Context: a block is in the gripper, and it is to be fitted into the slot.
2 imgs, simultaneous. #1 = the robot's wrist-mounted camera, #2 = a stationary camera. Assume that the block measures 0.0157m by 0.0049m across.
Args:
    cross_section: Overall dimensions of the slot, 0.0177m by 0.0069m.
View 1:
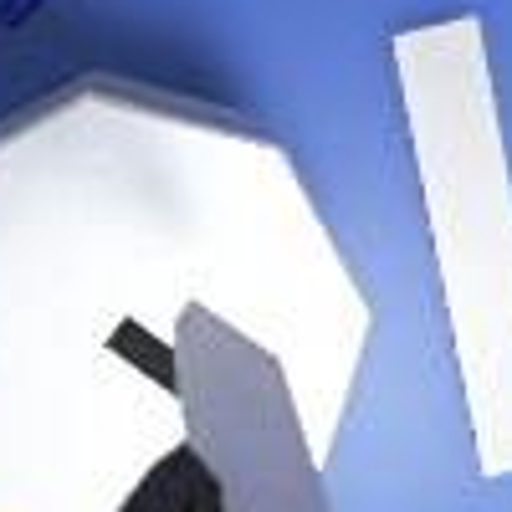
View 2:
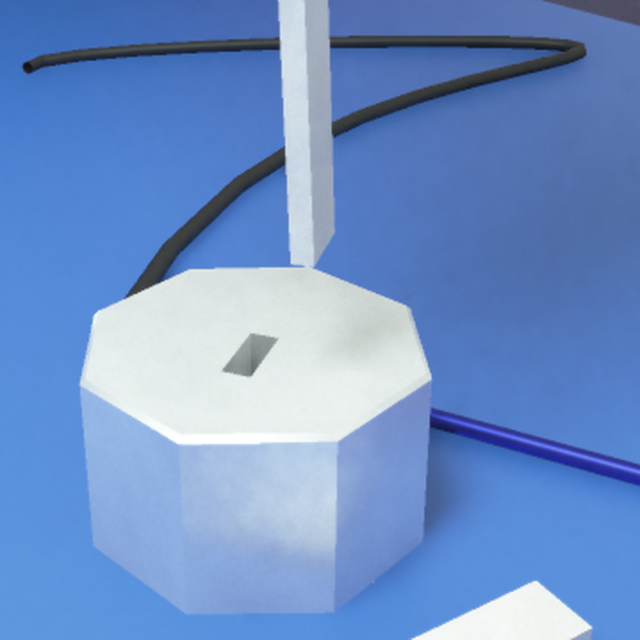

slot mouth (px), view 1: [157, 361]
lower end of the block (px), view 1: [226, 338]
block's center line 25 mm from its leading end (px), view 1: [239, 398]
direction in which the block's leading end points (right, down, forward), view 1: [-0.08, -0.29, 0.95]
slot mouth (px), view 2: [250, 354]
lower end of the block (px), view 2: [313, 248]
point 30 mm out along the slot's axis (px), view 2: [248, 231]
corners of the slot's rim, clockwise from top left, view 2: [250, 332], [279, 338], [250, 377], [220, 371]
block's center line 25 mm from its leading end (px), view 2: [309, 135]
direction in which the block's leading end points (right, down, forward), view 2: [0.07, 0.91, 0.41]
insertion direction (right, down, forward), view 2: [0.03, 0.92, 0.40]
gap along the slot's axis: 28.4 mm
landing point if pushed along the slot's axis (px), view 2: [312, 367]
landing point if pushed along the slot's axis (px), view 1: [216, 293]
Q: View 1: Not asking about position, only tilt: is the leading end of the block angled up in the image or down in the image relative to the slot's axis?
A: up
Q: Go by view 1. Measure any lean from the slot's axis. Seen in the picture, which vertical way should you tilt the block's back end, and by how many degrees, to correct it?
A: Up, 3°
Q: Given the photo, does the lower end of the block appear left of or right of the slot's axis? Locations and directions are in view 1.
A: right
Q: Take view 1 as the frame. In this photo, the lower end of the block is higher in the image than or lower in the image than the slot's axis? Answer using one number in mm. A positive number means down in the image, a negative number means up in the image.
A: -10.9
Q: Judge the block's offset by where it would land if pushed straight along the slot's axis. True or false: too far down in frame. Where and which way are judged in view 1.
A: False
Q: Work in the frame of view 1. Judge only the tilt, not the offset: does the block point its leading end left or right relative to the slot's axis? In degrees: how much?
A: 0°
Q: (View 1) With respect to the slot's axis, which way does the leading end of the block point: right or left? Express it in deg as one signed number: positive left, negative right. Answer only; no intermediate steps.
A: 0
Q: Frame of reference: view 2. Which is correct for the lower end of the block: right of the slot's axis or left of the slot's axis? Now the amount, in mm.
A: 13.4 mm right
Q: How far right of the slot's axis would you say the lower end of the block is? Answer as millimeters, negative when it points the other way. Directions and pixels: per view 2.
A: 13.4
